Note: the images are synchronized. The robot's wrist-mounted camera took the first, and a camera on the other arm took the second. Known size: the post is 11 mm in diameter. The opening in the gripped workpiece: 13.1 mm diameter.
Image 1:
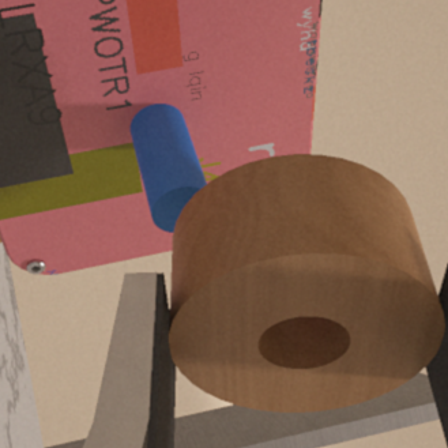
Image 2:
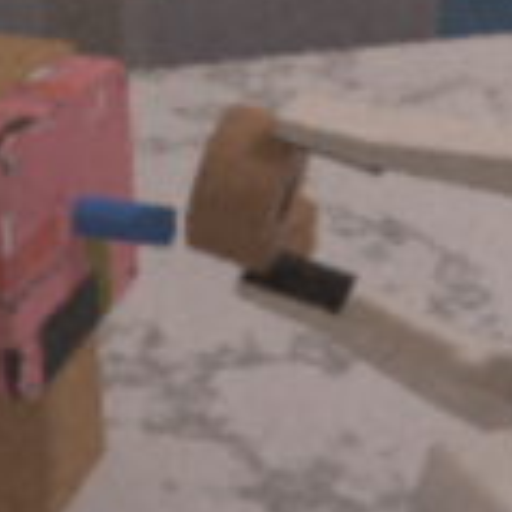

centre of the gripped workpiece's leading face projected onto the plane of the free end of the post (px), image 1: (269, 195)
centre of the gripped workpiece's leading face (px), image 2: (213, 175)
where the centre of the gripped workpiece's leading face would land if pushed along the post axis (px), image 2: (168, 170)
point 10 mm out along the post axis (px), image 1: (195, 252)
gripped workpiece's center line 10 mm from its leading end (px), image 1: (297, 292)
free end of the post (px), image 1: (182, 210)
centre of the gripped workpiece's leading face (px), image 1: (290, 244)
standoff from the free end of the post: 11.9 mm
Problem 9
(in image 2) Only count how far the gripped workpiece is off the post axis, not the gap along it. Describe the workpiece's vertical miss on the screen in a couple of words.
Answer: Too far up
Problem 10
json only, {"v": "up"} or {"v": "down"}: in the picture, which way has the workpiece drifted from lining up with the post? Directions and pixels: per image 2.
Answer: {"v": "up"}
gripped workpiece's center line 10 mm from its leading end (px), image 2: (251, 188)
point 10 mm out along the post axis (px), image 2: (207, 232)
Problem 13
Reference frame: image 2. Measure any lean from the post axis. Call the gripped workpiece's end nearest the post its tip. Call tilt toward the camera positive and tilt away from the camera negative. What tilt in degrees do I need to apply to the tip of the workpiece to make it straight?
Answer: -5°
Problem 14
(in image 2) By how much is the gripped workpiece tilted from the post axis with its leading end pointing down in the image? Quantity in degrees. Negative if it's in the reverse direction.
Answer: -12
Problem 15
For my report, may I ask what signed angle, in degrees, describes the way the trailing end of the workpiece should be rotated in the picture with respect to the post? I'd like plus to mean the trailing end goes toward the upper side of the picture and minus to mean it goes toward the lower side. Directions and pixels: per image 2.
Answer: +12°
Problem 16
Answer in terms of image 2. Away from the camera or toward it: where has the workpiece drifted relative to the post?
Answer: Toward it
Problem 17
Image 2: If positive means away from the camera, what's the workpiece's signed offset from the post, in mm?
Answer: -6.0 mm
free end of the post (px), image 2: (169, 227)
